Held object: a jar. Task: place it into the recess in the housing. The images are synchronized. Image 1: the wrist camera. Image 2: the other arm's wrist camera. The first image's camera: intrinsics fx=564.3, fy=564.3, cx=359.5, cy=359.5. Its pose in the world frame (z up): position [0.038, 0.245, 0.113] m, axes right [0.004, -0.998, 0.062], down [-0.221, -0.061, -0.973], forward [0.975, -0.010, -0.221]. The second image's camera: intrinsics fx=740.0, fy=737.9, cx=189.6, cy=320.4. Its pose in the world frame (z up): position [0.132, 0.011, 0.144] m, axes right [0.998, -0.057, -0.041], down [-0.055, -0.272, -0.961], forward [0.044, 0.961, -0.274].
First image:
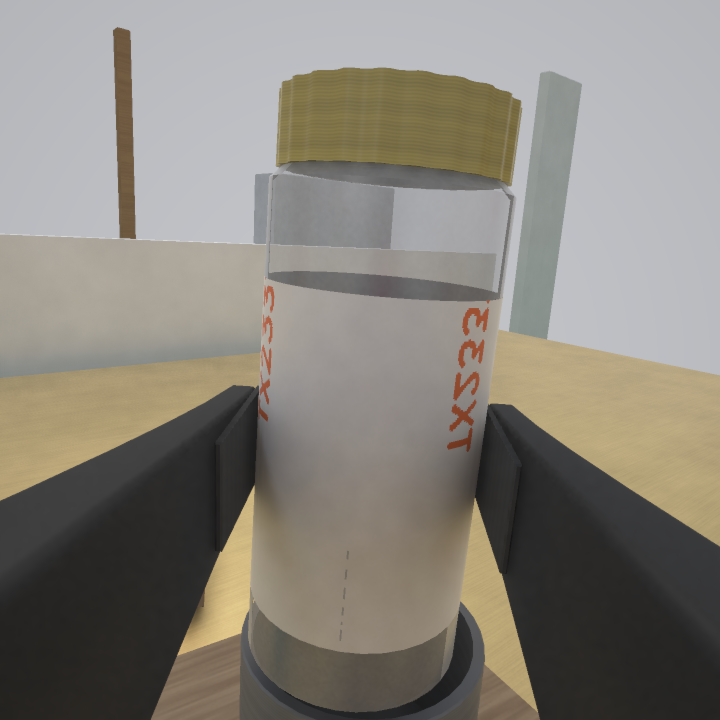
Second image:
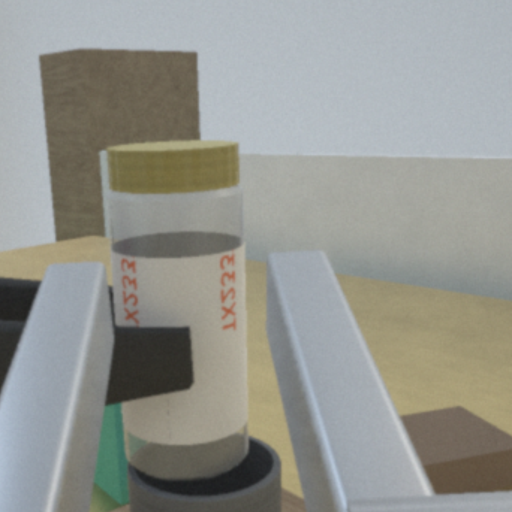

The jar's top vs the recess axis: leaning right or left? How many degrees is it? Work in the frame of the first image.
1° right
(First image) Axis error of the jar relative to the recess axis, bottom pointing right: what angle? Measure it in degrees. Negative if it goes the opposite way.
-1
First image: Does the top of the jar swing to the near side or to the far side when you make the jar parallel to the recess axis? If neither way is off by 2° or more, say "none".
none
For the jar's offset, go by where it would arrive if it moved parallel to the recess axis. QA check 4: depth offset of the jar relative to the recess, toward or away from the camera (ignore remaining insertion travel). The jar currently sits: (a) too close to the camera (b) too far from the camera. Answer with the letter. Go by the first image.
a
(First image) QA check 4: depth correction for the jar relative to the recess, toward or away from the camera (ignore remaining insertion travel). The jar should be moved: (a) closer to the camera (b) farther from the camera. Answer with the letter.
b
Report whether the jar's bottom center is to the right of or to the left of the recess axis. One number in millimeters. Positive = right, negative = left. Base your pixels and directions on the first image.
-2.6
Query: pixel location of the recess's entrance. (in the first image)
(363, 627)
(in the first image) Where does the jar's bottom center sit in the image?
(350, 636)
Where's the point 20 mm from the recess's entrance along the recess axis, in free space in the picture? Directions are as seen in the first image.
(369, 545)
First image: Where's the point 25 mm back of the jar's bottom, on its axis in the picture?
(360, 527)
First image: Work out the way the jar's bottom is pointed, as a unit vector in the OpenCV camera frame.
[-0.08, 0.97, 0.22]
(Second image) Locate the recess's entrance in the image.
(203, 461)
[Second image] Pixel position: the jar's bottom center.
(187, 453)
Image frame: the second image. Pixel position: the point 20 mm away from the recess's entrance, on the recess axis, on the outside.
(201, 407)
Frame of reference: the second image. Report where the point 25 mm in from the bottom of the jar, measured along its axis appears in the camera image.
(184, 385)
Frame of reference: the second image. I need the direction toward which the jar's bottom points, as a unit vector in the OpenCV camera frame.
[0.04, 0.95, 0.30]
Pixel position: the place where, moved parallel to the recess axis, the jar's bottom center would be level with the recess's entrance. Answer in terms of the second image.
(187, 458)
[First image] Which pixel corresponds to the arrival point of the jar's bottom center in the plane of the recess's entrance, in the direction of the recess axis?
(349, 644)
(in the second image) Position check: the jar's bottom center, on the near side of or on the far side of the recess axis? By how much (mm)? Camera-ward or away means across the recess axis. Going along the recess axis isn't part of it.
2.6 mm to the far side
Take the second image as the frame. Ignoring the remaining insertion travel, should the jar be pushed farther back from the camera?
No.
